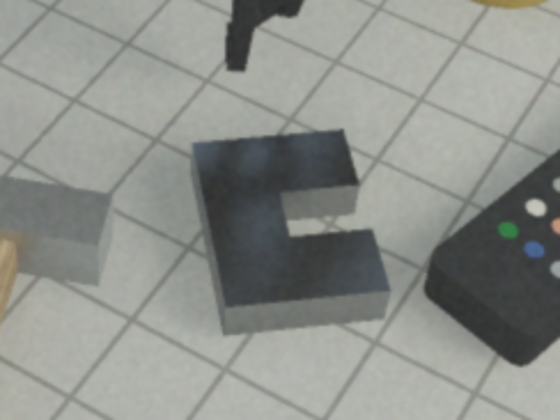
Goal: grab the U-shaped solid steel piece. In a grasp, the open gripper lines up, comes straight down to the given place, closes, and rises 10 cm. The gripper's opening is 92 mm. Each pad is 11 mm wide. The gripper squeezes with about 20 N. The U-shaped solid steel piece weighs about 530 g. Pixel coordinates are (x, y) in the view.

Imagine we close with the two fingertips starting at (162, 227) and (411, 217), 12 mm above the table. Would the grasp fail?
No
